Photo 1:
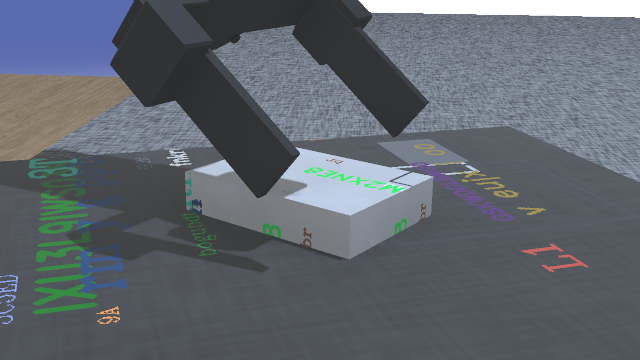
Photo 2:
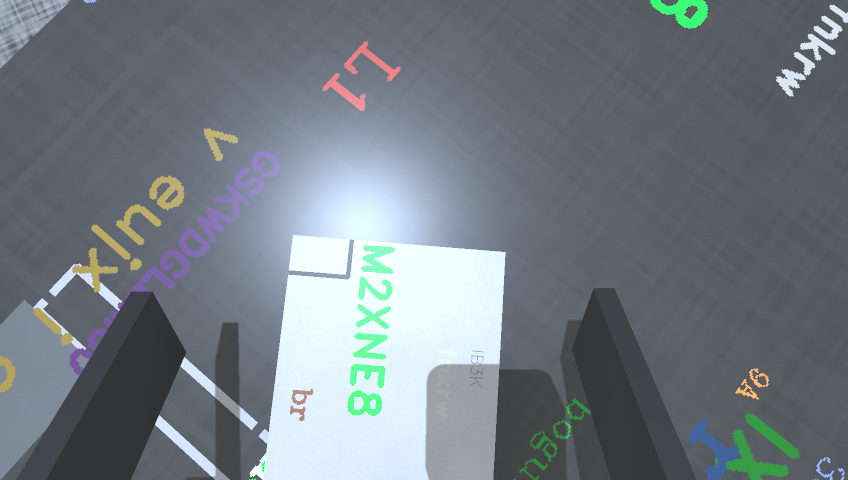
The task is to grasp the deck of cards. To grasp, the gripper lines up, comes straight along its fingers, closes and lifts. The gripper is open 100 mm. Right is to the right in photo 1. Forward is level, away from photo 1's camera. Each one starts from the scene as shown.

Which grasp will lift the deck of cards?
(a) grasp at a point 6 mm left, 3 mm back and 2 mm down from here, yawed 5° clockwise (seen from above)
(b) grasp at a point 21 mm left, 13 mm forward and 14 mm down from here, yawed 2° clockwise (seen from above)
(b)
